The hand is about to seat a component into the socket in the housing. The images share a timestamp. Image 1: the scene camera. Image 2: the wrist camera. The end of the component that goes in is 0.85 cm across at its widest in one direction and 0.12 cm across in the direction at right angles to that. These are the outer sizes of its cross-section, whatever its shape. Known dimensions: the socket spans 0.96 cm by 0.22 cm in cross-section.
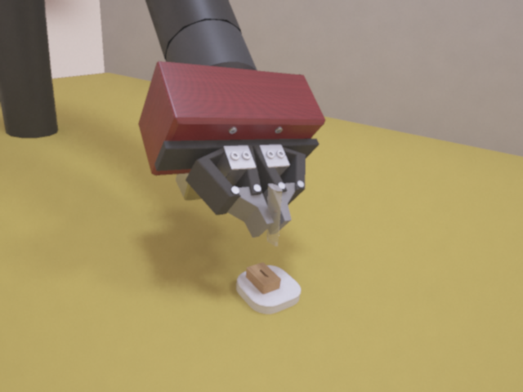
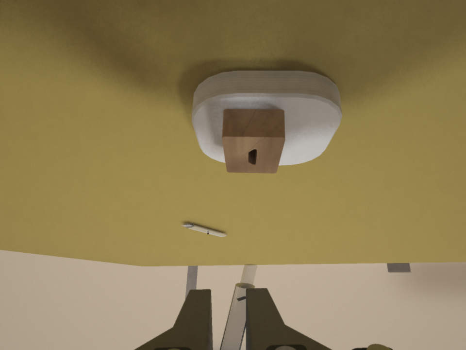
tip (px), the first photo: [272, 243]
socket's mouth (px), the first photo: [263, 273]
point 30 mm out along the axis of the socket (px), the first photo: [268, 236]
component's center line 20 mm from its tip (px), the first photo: [273, 221]
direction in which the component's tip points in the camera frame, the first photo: [-0.02, 0.75, 0.66]
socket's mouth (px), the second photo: [252, 157]
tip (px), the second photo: [250, 264]
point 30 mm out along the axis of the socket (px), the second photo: [250, 277]
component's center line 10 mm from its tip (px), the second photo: [240, 306]
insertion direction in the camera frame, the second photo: [0.04, -0.93, 0.37]
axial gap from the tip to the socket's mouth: 26.9 mm
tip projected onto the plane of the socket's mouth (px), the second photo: [252, 164]
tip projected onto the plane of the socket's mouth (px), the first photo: [267, 277]
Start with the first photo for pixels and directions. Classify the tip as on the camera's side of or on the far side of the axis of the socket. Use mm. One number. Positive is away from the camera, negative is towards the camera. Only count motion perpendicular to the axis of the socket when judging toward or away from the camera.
-3.4
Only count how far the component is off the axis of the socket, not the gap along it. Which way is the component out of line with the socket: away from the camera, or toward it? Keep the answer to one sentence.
It is out of line toward the camera.
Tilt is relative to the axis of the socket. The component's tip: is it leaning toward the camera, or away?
away
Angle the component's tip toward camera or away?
toward
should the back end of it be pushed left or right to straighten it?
right
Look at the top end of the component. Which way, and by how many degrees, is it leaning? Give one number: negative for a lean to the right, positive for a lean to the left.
+3.1°
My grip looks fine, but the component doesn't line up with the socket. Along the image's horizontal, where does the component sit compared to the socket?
To the right of it.
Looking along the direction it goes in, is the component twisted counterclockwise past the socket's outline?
Yes.
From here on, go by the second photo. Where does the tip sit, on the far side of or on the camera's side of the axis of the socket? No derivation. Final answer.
far side
